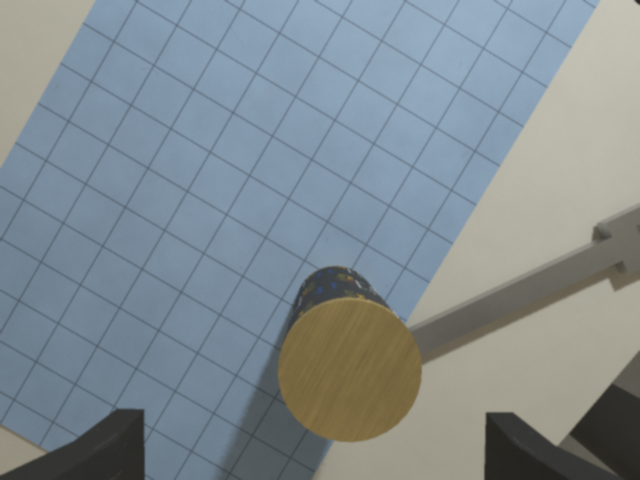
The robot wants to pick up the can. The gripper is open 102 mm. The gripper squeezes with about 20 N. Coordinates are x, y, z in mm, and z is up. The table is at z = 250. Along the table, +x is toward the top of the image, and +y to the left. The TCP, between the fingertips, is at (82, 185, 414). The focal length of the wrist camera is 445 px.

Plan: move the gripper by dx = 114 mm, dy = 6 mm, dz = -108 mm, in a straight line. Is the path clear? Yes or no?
Yes

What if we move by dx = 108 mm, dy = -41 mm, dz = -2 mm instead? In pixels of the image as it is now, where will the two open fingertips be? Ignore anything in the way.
(280, 82) and (624, 86)
